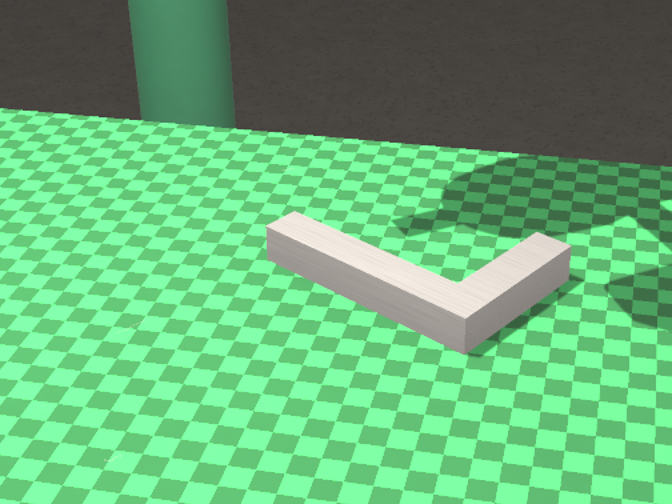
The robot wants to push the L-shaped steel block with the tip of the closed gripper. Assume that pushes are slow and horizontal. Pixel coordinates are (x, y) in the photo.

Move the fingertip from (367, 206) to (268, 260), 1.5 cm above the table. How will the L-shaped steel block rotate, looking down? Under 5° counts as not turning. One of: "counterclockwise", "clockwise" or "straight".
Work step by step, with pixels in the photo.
In the photo, it goes mostly left.
The center of mass is at (420, 279). Projected to the push's height, it's at (420, 274).
The push's line passes above the center of mass.
Pushing left, above the center of mass, turns it counterclockwise.
Answer: counterclockwise
